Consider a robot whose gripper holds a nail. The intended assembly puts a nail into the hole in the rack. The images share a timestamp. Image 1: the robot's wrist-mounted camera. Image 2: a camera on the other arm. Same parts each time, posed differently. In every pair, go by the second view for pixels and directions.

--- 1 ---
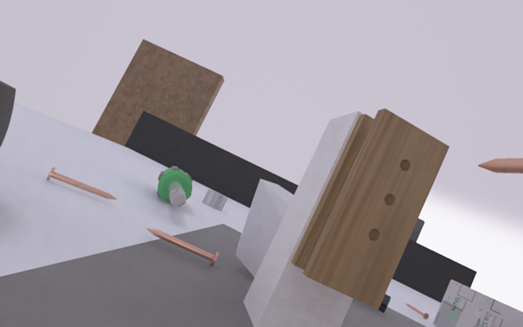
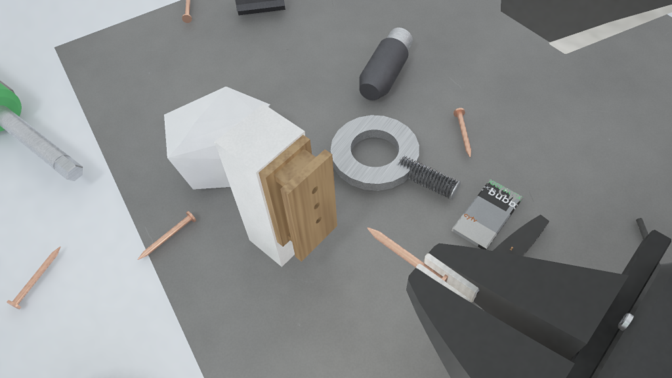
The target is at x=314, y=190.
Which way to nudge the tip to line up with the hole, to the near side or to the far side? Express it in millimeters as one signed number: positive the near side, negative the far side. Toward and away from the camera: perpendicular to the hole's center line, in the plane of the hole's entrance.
0.0
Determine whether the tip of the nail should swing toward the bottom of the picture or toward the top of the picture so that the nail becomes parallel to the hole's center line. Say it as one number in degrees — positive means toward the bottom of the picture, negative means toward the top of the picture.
0
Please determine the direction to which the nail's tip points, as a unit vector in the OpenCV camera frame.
[-0.75, -0.53, 0.40]

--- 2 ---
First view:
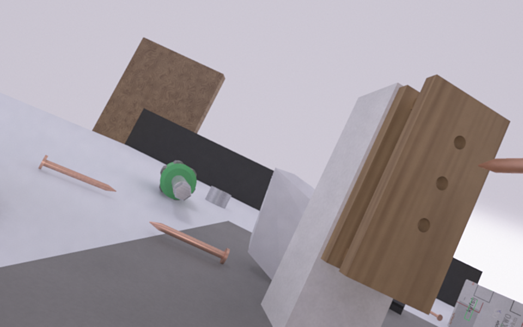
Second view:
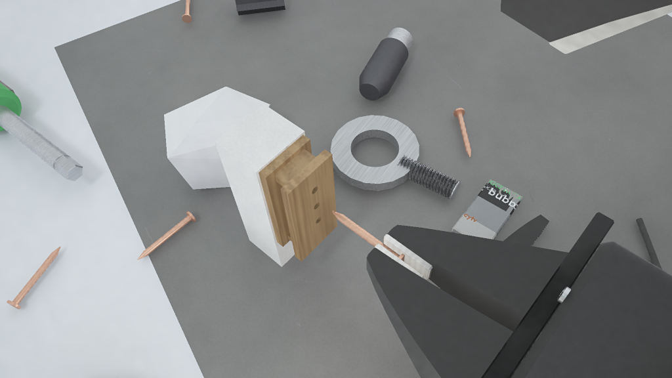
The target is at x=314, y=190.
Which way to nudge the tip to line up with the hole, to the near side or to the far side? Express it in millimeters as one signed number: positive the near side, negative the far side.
5.0
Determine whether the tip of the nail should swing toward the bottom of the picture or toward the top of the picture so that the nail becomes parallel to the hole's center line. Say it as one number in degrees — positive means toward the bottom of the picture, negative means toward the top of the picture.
0
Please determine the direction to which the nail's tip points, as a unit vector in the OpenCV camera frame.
[-0.75, -0.53, 0.40]

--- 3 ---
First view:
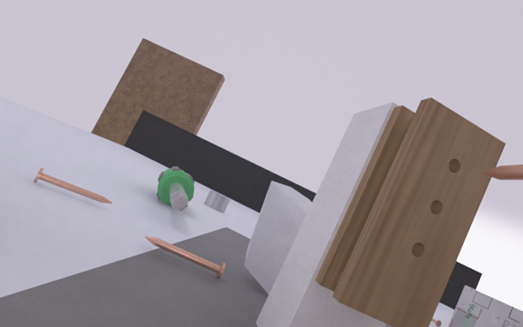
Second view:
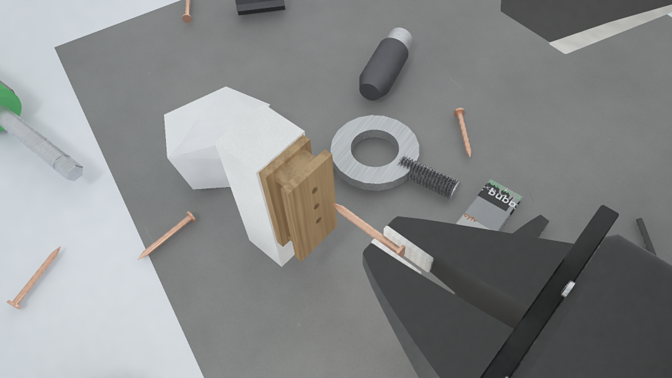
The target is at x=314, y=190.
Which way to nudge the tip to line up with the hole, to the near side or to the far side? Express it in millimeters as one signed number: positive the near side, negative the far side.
1.4
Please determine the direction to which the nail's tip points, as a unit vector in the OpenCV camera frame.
[-0.73, -0.52, 0.45]
